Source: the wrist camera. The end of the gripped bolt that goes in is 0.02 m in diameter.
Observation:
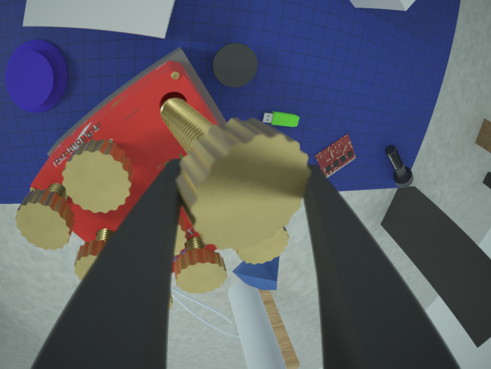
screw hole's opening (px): (173, 105)
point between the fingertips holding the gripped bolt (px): (244, 166)
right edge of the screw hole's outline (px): (187, 104)
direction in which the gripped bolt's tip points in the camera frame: [-0.47, -0.49, 0.73]
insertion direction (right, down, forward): [-0.26, -0.54, 0.80]
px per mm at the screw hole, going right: 1.3
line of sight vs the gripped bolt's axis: 21 degrees
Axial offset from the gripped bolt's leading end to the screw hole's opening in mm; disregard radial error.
Hard to tell from this far: probably 0 to 17 mm. A closer look would settle it.
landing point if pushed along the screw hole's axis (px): (173, 105)
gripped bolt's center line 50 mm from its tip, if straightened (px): (176, 140)
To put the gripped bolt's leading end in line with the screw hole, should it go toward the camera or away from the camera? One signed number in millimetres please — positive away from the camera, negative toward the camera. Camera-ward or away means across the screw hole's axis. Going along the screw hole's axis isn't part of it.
0.1
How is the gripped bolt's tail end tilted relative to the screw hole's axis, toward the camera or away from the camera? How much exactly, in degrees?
toward, 1 degree
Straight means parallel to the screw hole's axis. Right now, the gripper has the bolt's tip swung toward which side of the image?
Left
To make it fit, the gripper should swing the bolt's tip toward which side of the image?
Right
